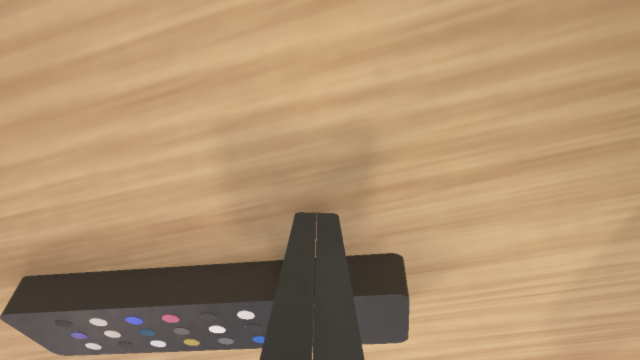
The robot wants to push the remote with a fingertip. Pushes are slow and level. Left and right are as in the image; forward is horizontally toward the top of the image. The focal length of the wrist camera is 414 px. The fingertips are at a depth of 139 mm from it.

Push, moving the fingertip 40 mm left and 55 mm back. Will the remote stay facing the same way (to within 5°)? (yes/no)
no
